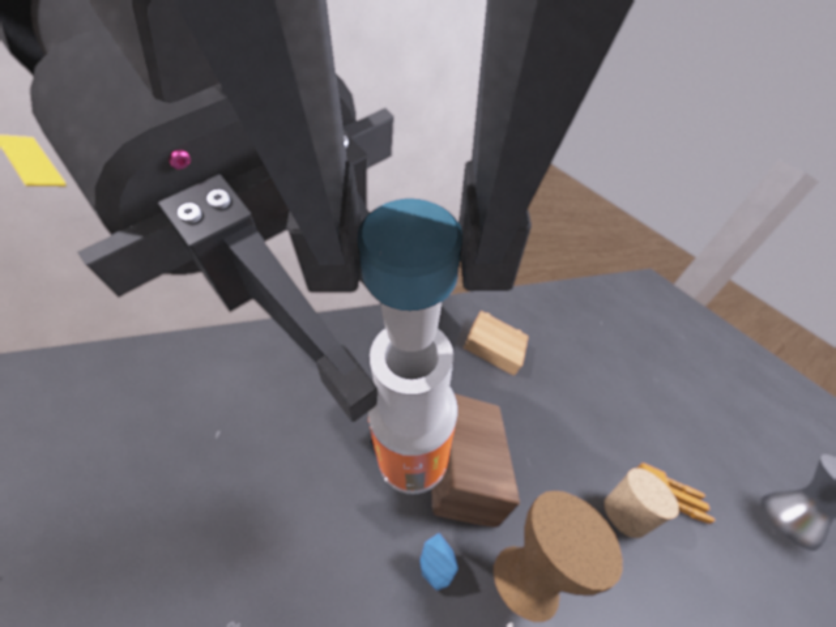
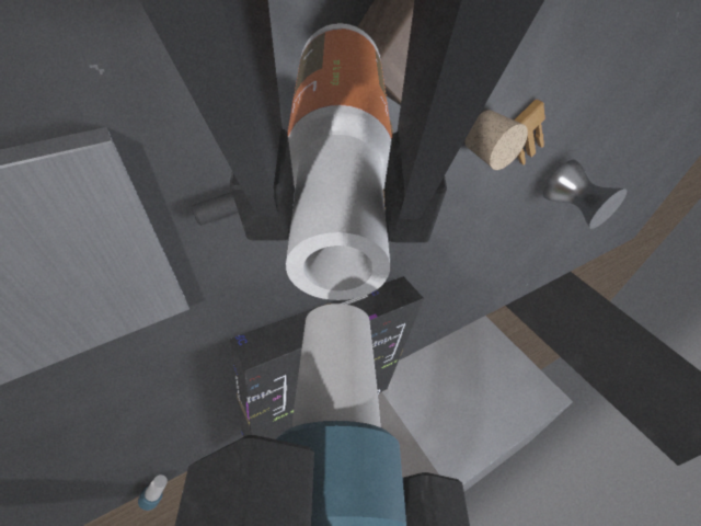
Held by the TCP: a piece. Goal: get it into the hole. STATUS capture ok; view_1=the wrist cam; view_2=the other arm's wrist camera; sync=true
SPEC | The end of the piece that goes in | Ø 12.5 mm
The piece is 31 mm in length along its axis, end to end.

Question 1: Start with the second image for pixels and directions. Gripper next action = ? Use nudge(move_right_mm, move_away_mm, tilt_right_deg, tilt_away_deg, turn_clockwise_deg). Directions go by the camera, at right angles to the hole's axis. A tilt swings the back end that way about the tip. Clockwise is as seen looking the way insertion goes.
nudge(0.0, 0.0, 0, 0, 0)
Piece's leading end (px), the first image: (411, 329)
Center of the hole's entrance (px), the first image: (411, 355)
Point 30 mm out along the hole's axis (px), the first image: (410, 279)
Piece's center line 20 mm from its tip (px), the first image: (410, 272)
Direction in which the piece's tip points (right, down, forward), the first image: [-0.01, 0.52, 0.85]
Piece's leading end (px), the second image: (337, 322)
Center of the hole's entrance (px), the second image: (338, 269)
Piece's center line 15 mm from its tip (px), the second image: (336, 408)
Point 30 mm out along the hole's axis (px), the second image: (336, 430)
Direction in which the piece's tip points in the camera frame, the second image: [-0.01, -0.78, 0.63]
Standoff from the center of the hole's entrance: 11.8 mm
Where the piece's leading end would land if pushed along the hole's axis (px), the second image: (338, 269)
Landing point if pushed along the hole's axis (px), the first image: (411, 355)
